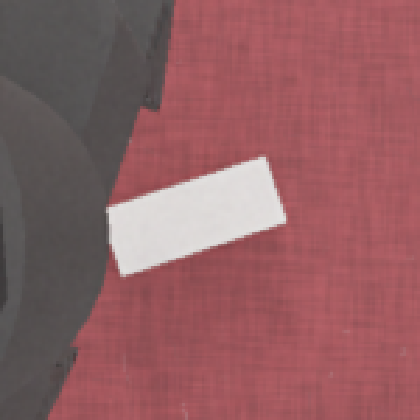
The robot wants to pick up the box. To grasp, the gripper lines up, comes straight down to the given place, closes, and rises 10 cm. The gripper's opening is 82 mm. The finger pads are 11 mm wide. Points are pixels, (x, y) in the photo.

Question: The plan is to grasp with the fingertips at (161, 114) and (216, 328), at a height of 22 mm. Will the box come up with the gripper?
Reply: Yes.
